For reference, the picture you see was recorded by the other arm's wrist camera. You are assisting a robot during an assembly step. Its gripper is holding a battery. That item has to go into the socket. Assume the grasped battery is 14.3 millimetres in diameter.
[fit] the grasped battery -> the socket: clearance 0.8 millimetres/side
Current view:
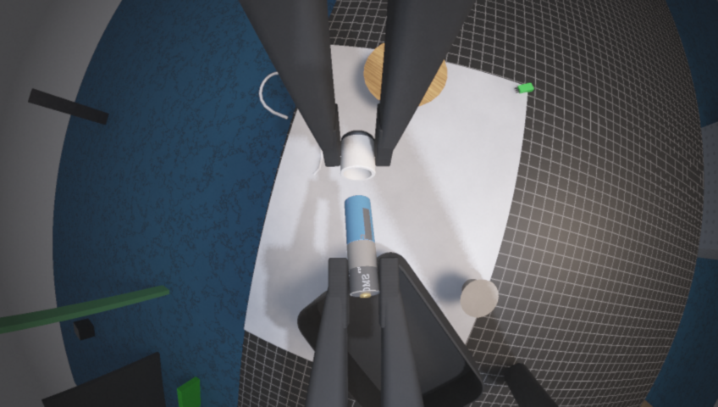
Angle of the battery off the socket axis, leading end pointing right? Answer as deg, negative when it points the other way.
-4.1

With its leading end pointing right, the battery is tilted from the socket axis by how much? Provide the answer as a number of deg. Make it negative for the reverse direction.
-4.1

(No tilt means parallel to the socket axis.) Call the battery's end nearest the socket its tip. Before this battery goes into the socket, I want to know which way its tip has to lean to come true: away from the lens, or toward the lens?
Toward the lens
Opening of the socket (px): (357, 174)
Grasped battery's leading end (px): (357, 201)
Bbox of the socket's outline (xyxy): [343, 168, 371, 179]
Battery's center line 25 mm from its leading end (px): (360, 244)
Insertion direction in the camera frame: [0.00, -0.95, 0.32]
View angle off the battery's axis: 59.5°
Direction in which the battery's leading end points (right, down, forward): [-0.08, -0.86, 0.50]
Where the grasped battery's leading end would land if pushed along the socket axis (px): (357, 174)
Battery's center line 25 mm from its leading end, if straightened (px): (357, 247)
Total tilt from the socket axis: 12.3°
